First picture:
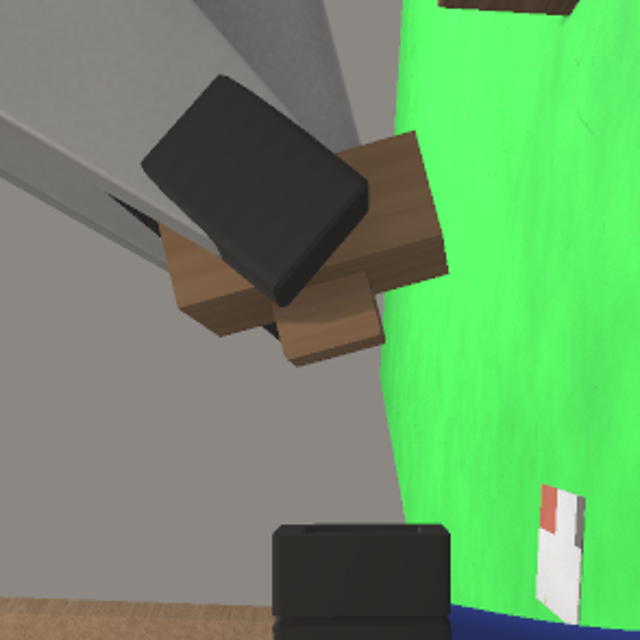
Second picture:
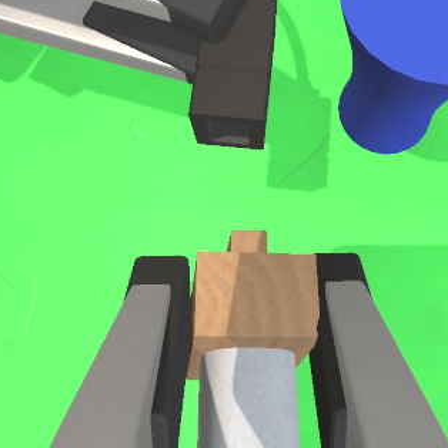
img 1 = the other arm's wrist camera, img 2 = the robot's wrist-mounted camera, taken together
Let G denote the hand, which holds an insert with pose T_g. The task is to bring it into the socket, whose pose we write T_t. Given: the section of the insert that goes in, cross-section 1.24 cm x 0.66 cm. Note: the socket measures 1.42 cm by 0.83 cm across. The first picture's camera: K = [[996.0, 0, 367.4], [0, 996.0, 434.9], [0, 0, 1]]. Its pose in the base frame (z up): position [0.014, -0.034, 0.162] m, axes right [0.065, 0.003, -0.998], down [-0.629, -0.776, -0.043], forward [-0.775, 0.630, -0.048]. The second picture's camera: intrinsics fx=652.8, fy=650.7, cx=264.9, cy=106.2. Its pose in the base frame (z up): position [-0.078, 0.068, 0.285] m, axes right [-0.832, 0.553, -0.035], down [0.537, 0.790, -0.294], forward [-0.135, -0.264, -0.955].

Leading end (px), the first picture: [337, 351]
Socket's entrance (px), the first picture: [361, 529]
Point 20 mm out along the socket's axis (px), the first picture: [359, 363]
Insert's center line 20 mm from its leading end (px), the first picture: [300, 203]
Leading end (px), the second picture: [245, 242]
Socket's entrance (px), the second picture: [228, 132]
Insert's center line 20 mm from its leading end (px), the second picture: [246, 352]
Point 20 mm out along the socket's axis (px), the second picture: [216, 231]
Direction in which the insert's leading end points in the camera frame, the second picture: [-0.02, -0.84, 0.55]
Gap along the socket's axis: 22.0 mm
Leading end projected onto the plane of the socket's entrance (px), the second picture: [256, 131]
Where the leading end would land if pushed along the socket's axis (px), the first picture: [338, 524]

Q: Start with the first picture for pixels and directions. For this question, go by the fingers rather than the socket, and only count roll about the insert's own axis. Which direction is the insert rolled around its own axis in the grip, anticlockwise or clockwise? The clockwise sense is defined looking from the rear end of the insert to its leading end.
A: Clockwise

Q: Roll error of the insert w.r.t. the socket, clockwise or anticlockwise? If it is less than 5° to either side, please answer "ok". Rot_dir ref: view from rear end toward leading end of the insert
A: Clockwise

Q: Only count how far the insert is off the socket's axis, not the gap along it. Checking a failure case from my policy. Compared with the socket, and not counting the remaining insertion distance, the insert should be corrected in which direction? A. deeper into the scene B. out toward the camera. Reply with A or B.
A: B

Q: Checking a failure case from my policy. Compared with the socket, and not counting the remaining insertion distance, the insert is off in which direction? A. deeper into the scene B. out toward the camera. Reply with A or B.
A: A

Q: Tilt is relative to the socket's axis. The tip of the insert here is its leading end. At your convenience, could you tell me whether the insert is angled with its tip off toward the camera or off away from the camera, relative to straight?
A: Toward

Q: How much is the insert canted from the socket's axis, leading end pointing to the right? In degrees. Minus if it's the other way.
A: 13.4
